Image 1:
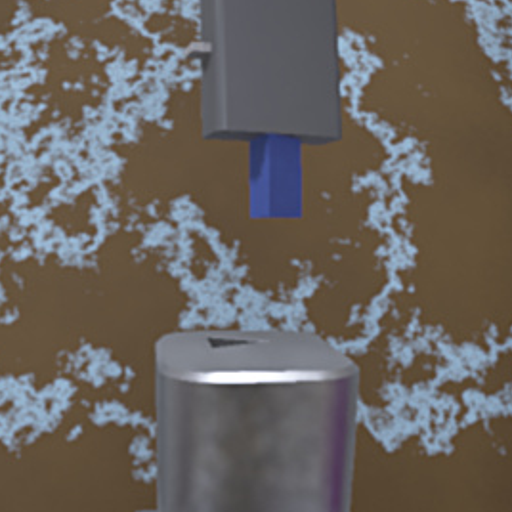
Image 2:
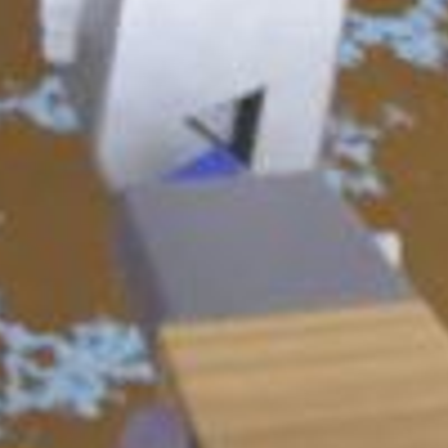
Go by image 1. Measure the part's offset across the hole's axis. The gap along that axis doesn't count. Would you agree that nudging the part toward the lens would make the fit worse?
No
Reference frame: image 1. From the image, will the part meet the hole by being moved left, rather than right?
Yes
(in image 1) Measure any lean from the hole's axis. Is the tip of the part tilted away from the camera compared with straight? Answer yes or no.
no
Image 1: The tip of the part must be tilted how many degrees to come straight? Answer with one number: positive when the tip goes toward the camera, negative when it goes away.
-2°
